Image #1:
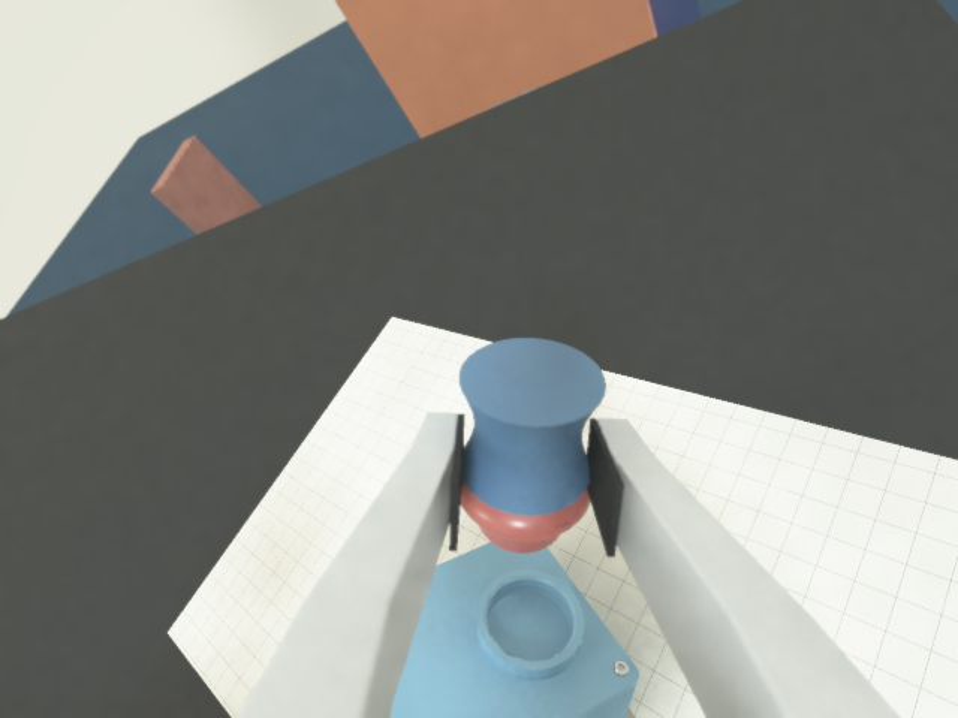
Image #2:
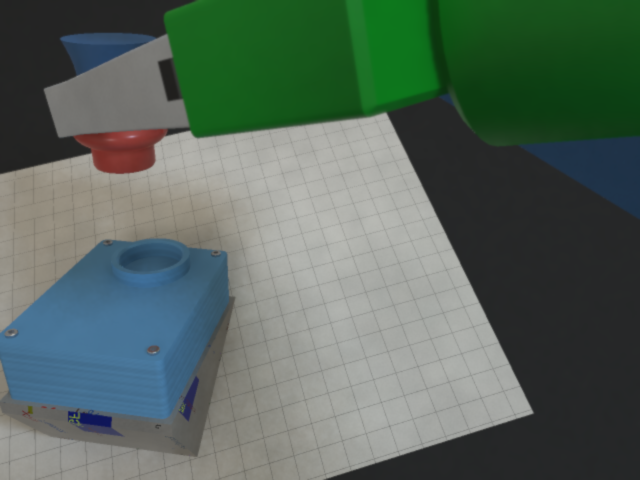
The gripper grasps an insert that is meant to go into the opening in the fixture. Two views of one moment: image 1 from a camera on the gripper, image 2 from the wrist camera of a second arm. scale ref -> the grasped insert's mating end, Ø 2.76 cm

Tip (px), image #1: (520, 518)
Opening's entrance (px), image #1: (530, 615)
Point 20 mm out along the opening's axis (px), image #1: (534, 583)
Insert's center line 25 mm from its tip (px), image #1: (524, 461)
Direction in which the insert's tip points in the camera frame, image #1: [-0.01, 0.81, 0.58]
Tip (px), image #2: (125, 164)
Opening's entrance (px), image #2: (150, 255)
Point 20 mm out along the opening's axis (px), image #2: (146, 219)
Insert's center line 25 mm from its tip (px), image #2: (118, 110)
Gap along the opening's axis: 49.9 mm
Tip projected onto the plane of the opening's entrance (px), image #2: (137, 257)
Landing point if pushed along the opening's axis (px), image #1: (512, 608)

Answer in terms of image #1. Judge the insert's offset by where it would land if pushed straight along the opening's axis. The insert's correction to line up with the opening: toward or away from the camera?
Toward

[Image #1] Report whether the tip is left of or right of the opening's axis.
Left

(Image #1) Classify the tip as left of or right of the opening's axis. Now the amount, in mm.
6.5 mm left

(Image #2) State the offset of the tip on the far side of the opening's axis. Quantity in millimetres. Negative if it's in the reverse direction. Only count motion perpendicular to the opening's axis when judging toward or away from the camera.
-1.1

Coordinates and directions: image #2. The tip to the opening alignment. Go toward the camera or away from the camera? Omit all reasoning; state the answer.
Away
